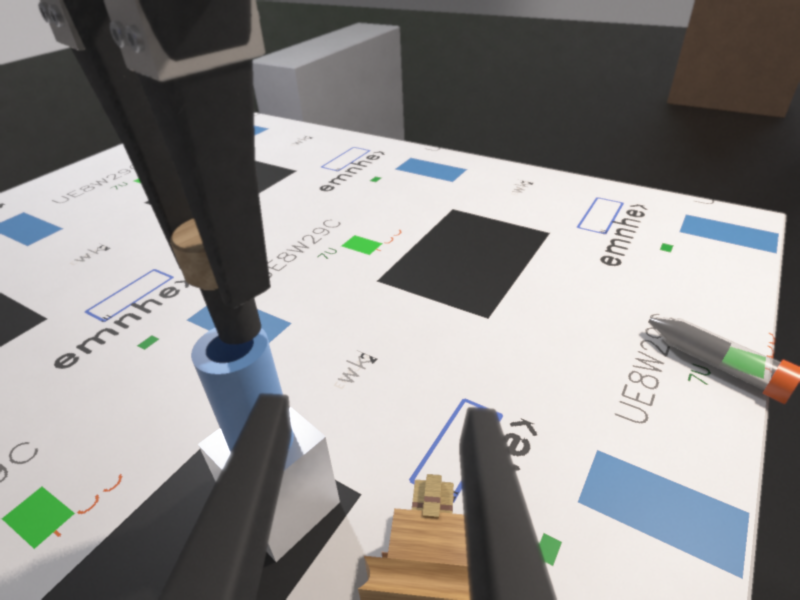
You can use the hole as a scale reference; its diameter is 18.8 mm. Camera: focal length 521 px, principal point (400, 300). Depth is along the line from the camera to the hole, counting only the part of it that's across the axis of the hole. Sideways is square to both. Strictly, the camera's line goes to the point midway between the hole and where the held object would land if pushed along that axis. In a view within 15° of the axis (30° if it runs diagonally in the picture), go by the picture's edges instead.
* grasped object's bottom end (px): (240, 330)
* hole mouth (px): (229, 346)
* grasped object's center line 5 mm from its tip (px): (237, 320)
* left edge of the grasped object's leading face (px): (219, 337)
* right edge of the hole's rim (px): (253, 338)
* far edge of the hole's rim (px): (225, 332)
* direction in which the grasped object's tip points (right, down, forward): [0.05, 0.78, 0.62]
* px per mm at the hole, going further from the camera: 1.6
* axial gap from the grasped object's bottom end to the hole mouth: 4 mm
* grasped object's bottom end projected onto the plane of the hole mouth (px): (242, 338)
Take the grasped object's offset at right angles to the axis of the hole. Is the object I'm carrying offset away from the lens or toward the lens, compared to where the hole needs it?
It's offset away from the lens.
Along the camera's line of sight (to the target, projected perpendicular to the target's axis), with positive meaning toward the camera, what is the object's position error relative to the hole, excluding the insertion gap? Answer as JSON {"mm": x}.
{"mm": -2}
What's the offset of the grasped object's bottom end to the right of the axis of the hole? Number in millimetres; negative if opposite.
6
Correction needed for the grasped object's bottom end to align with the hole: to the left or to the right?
left
